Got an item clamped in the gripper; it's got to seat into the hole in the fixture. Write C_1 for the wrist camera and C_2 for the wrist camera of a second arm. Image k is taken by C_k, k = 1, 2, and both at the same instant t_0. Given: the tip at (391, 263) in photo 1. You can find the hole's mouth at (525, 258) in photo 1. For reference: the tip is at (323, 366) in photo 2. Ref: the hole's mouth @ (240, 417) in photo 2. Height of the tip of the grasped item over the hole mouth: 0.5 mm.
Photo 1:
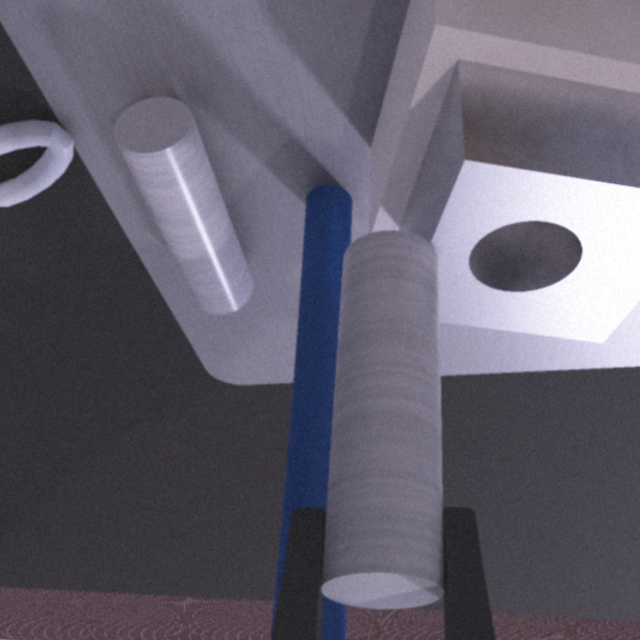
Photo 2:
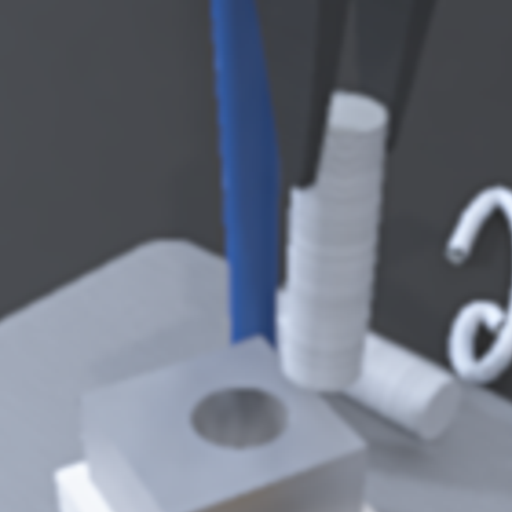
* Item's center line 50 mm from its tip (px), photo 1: (384, 518)
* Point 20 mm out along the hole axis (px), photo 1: (535, 351)
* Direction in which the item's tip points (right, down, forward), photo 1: [0.02, -0.85, 0.52]
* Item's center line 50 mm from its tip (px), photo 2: (338, 163)
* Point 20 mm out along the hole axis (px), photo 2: (238, 338)
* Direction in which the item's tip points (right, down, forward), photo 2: [0.05, 0.80, 0.60]
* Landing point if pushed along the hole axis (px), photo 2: (323, 368)
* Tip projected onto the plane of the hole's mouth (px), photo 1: (391, 260)

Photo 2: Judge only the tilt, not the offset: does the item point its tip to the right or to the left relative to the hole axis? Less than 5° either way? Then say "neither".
neither

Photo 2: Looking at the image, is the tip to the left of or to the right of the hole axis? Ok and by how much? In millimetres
Right, 17.7 mm

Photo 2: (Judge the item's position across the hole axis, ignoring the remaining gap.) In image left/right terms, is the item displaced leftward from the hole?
No

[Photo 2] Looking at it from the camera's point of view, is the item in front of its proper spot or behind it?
behind

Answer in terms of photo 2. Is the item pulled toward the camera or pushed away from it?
pushed

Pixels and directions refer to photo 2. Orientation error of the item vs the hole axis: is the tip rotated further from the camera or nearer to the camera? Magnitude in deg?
Further, 1°
